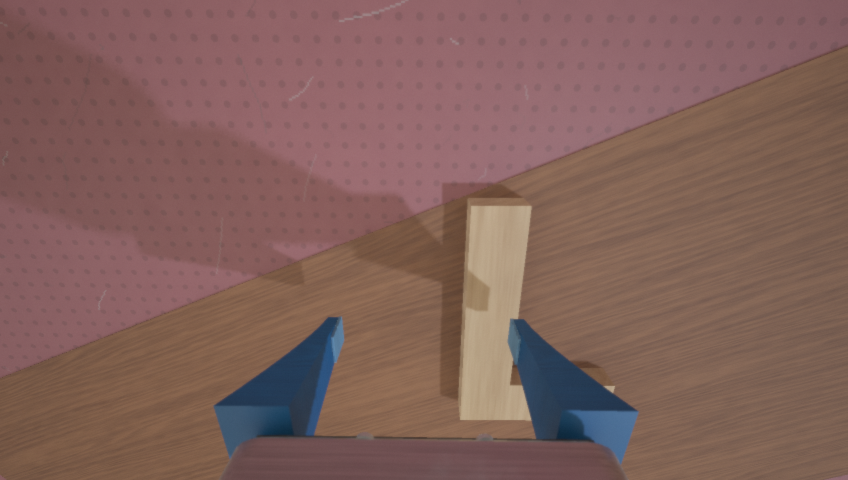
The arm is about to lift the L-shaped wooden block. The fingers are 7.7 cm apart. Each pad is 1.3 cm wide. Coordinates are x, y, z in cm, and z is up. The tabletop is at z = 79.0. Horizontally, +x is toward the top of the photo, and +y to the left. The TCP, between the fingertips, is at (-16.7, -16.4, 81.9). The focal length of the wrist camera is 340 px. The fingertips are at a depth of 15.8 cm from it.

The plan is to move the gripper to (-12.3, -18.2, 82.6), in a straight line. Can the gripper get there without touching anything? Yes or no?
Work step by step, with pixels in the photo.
Path of the gripper's tip: (425, 329) to (471, 250)
Height above the table: 2.9 cm to 3.6 cm
Nothing is in the way.
Answer: Yes

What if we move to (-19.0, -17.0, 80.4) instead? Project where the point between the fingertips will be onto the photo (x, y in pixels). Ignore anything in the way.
(438, 348)
